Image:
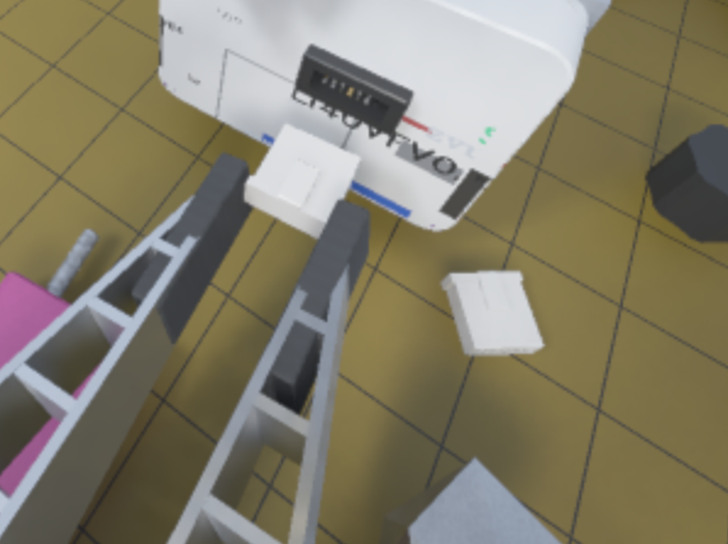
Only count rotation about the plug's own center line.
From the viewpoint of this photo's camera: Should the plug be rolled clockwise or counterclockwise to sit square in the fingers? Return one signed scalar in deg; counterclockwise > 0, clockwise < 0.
+10

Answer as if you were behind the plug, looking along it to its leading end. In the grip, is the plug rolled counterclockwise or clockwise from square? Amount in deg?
10° clockwise
